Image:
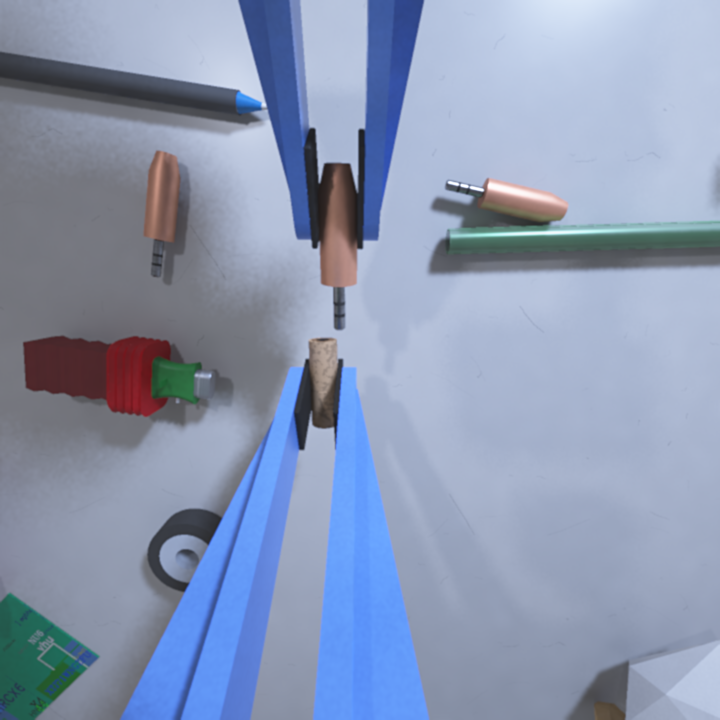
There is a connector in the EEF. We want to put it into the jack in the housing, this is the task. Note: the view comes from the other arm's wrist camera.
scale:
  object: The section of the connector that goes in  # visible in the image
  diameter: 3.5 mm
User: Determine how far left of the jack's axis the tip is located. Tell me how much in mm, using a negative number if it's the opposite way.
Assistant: -5.1

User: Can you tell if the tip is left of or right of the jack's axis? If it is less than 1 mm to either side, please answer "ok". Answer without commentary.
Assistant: Right

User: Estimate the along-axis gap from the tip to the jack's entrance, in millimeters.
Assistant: 2.9 mm

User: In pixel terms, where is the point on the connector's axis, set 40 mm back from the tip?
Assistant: (337, 180)

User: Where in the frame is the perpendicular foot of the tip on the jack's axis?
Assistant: (322, 330)

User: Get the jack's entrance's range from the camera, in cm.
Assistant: 11.2 cm

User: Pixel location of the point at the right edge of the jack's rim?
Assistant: (329, 339)

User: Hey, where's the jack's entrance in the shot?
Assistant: (322, 339)

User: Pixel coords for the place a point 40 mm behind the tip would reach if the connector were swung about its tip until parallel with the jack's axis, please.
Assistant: (336, 184)

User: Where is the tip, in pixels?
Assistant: (339, 329)

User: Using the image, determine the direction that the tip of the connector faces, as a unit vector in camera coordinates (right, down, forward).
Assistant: [-0.01, 0.91, 0.42]

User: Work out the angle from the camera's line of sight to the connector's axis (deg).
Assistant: 70°

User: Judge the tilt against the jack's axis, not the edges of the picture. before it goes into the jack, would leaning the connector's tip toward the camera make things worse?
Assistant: no

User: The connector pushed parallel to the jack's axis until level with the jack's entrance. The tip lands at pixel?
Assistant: (339, 338)

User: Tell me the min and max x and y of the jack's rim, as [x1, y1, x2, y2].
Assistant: [316, 338, 329, 341]
